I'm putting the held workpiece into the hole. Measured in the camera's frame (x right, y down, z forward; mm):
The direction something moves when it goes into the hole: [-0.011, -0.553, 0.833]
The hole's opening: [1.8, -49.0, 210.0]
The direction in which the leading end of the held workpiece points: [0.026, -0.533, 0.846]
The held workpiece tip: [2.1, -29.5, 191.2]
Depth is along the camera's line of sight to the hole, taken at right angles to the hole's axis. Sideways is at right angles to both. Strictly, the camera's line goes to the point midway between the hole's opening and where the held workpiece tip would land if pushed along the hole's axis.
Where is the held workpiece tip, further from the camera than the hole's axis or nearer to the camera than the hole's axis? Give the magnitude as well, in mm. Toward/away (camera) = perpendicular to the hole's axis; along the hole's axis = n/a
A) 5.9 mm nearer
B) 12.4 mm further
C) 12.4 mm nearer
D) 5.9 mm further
D
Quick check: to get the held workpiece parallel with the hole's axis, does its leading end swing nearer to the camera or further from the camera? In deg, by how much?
1.5° nearer
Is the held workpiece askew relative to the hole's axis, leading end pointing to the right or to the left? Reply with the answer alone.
Right
